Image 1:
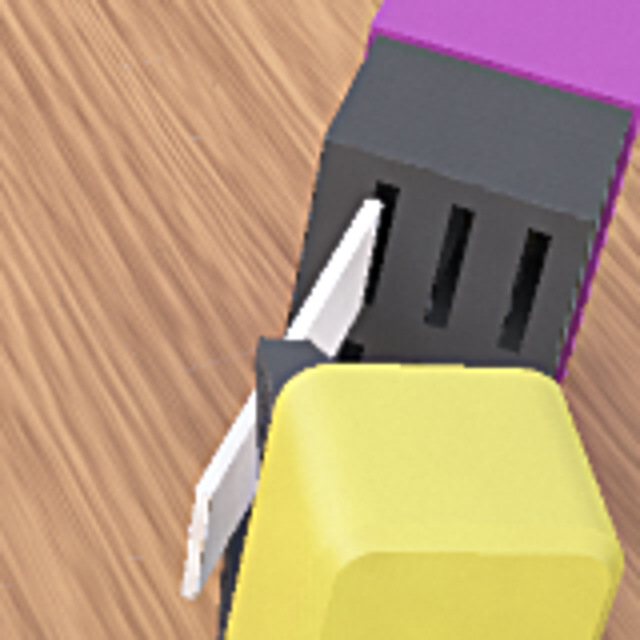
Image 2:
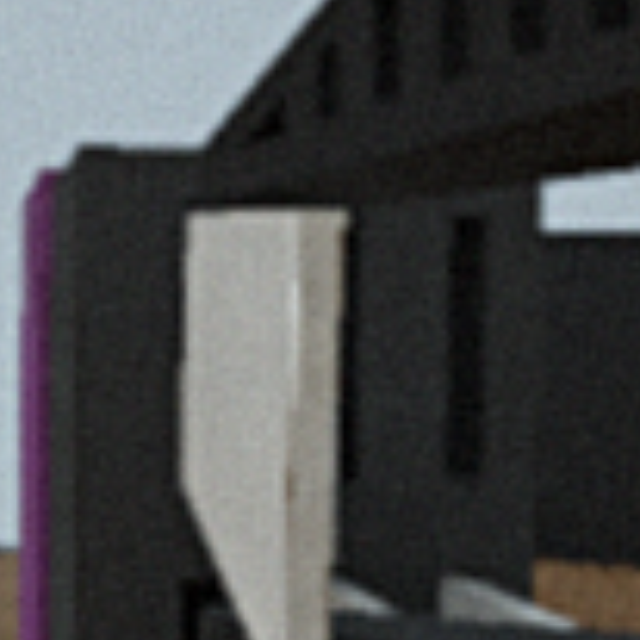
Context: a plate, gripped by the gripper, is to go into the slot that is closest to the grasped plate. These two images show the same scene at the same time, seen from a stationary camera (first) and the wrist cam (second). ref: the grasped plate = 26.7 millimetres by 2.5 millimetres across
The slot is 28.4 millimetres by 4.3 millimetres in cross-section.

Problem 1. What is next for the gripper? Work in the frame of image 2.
Tilt the plate's back end 5° right and 5° up in the image, pivoting on its tip. Move the plate 1.2 mm right. Then guide it straight in.
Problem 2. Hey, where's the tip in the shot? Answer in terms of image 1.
[364, 253]
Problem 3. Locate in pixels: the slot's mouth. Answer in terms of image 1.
[375, 244]
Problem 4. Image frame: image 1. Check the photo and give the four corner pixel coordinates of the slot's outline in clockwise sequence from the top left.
[377, 180], [400, 187], [373, 306], [351, 299]
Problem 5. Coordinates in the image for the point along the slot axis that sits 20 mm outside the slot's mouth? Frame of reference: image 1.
[344, 312]
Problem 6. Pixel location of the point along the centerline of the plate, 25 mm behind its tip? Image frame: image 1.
[312, 343]
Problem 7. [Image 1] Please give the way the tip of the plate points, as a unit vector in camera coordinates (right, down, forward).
[0.40, -0.55, 0.73]
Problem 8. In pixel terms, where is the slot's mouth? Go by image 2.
[204, 343]
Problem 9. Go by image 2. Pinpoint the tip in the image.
[197, 348]
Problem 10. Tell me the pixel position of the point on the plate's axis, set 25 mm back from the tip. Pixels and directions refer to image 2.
[222, 373]
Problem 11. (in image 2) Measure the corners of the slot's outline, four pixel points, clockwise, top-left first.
[186, 202], [228, 204], [223, 483], [181, 483]
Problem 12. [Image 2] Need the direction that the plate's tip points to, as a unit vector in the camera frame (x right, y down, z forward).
[-0.14, -0.15, 0.98]
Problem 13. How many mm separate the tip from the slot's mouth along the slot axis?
2.6 mm
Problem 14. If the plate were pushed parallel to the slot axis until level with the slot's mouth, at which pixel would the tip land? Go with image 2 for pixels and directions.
[193, 348]
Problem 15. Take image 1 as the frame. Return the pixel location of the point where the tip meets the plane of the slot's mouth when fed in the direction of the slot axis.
[368, 245]
